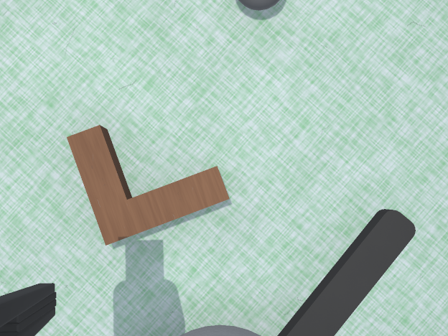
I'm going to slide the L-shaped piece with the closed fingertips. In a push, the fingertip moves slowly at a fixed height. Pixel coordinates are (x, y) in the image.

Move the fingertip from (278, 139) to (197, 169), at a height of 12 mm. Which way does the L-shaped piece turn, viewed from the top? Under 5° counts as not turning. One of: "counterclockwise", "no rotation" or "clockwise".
no rotation
